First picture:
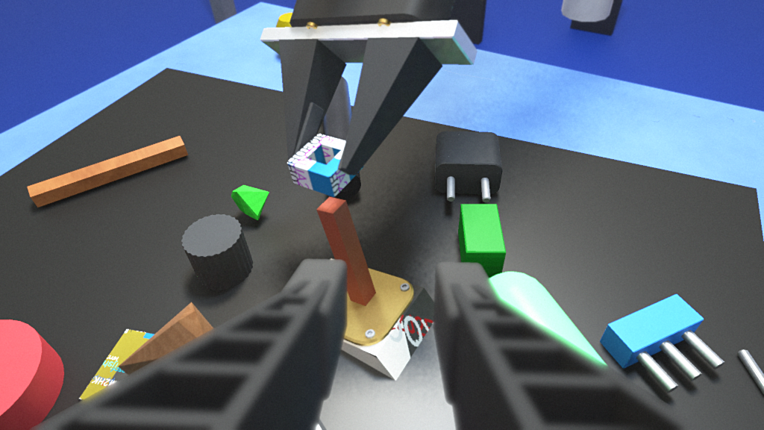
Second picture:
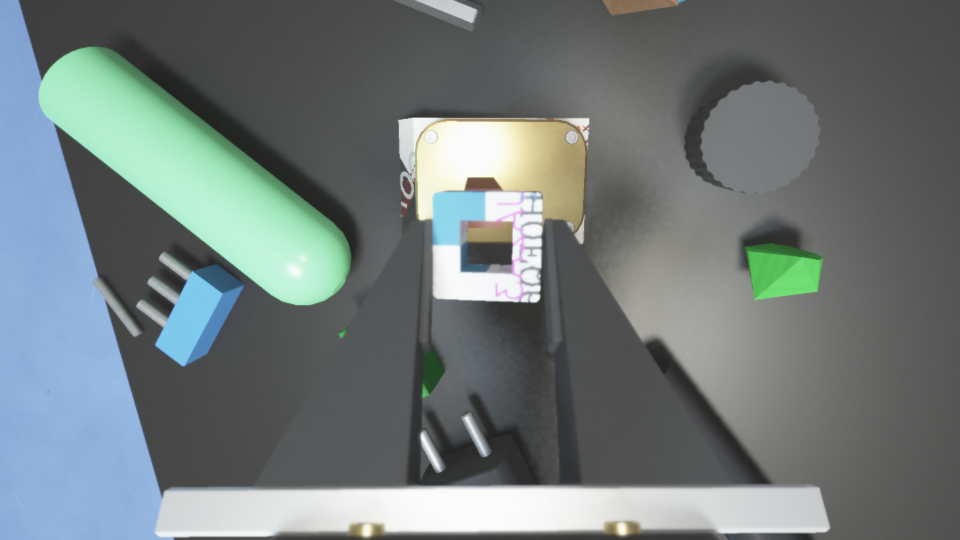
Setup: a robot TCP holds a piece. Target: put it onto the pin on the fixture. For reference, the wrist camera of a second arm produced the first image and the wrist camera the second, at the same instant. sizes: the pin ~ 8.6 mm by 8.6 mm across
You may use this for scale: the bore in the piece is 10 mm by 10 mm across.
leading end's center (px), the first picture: [329, 174]
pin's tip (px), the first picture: [331, 204]
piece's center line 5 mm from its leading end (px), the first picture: [326, 164]
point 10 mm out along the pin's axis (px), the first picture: [323, 184]
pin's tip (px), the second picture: [483, 208]
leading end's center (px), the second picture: [491, 240]
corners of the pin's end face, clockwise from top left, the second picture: [463, 189], [502, 189], [502, 227], [464, 227]
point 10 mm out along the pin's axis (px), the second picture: [484, 214]
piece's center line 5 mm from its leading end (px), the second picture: [489, 243]
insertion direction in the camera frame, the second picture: [-0.01, -0.22, 0.97]
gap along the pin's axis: 10.4 mm
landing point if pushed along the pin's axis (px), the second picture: [490, 232]
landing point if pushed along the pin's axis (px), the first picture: [336, 196]
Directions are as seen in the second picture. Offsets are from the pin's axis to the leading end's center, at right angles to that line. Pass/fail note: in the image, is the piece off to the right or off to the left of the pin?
Off to the right
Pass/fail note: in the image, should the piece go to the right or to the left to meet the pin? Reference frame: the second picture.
To the left
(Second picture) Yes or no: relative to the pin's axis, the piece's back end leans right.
no
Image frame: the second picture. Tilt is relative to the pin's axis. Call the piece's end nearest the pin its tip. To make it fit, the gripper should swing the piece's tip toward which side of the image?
Left
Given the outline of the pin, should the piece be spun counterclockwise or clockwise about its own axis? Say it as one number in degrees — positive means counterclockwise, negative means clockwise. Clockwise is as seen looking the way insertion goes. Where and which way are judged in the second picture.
0.0
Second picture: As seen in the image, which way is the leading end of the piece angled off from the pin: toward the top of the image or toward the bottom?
bottom
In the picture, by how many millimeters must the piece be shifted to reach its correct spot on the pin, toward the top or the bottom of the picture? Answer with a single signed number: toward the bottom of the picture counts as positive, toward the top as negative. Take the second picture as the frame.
-5.4 mm
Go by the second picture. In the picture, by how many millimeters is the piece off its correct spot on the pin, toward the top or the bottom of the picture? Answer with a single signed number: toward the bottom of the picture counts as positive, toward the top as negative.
+5.4 mm
